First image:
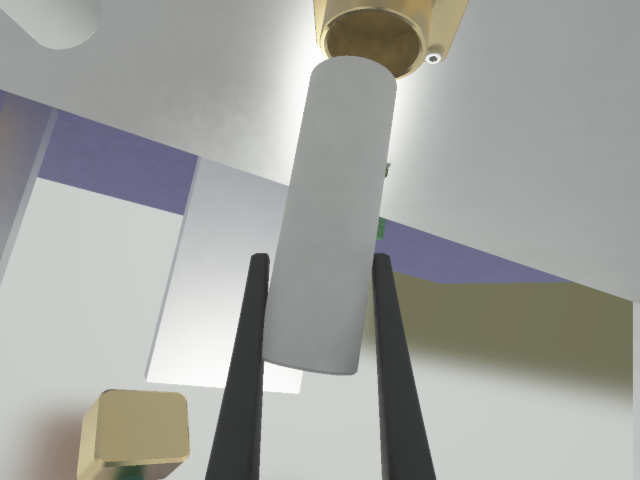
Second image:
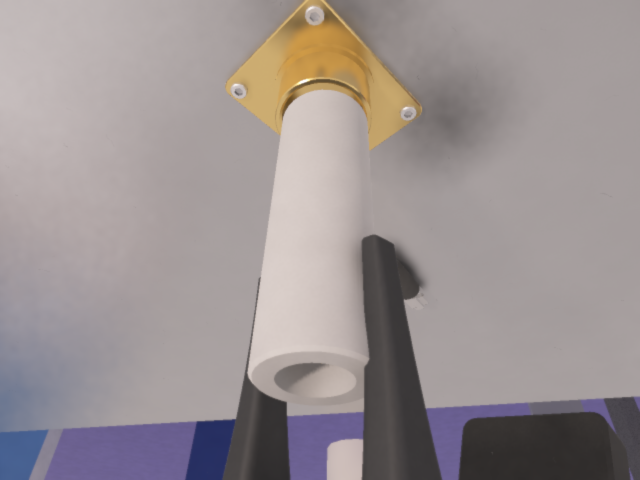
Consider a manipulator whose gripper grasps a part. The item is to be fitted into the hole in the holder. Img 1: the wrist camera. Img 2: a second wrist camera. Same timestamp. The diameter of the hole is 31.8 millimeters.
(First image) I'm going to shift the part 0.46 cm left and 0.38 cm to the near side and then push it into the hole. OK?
No. That move goes the wrong way. Move the part 0.46 cm right and 0.38 cm to the near side. Then push it straight in.
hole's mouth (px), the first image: (372, 50)
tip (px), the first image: (353, 85)
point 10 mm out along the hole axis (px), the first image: (368, 76)
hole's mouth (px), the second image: (323, 121)
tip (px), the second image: (324, 127)
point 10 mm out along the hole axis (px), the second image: (322, 138)
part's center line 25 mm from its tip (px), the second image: (323, 174)
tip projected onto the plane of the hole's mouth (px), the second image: (325, 108)
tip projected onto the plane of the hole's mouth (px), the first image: (358, 56)
